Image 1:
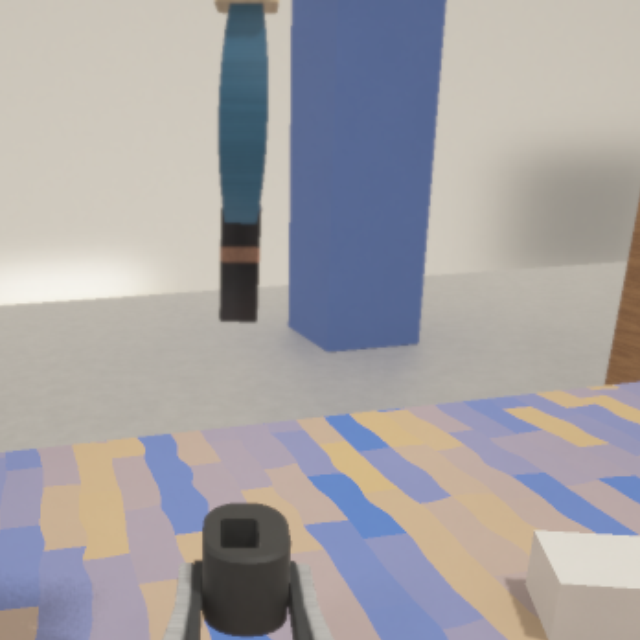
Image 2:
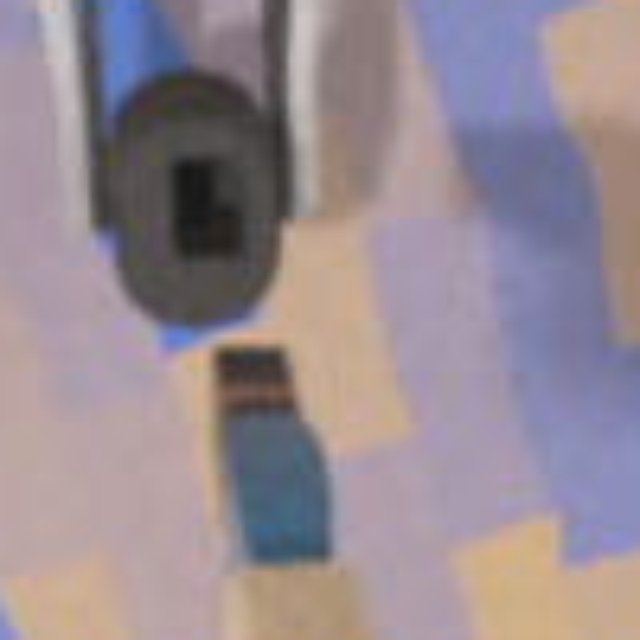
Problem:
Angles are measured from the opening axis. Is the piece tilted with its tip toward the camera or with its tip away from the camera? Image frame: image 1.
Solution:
It's tilted 3° with its tip away from the camera.

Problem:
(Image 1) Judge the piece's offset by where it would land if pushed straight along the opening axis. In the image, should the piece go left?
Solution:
No

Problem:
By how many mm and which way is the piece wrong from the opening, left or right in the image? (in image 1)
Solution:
1.0 mm left

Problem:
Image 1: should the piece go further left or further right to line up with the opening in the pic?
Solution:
further right

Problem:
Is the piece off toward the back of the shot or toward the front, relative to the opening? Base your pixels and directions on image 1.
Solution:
Toward the back

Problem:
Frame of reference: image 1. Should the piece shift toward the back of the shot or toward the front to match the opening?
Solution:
Toward the front
